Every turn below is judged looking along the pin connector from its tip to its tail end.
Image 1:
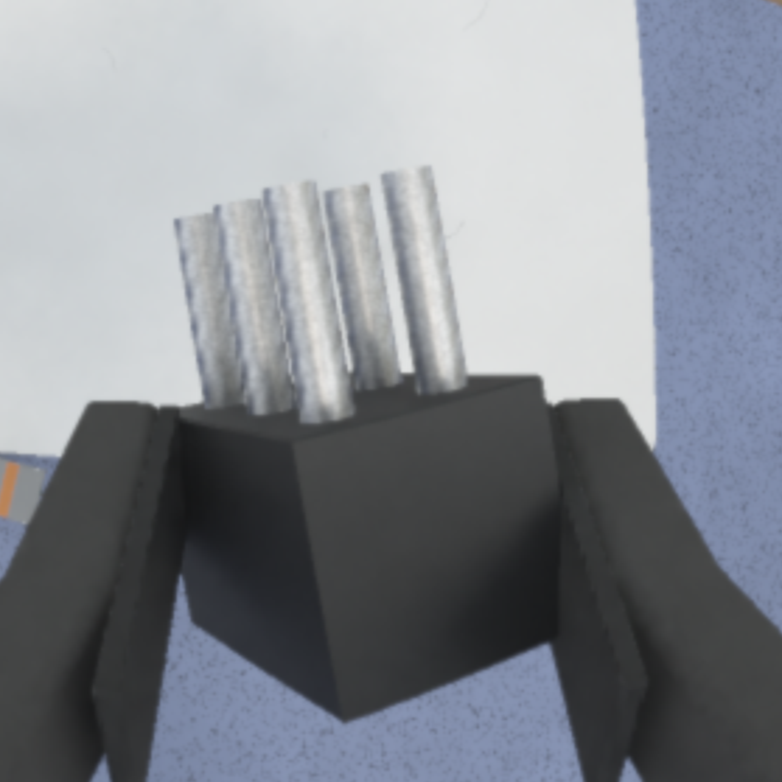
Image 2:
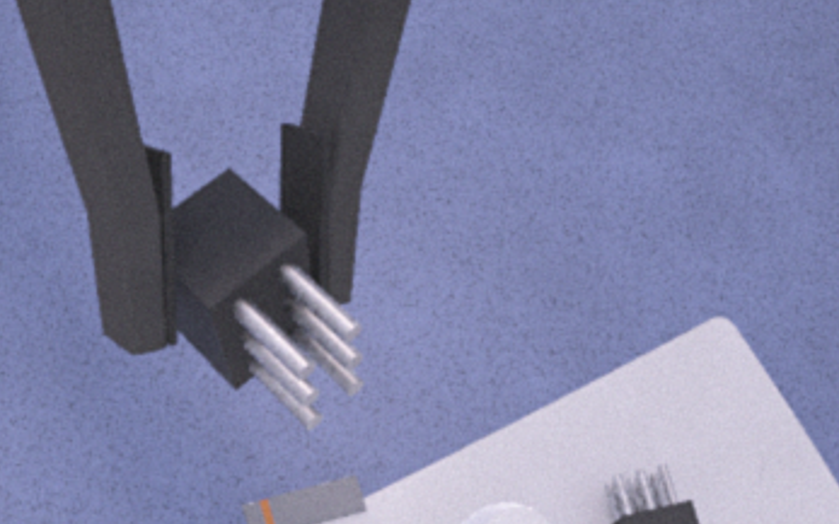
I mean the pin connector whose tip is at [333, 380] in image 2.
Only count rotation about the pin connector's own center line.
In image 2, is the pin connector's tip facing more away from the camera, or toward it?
toward

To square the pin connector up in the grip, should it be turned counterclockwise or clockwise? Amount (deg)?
clockwise, 27 deg
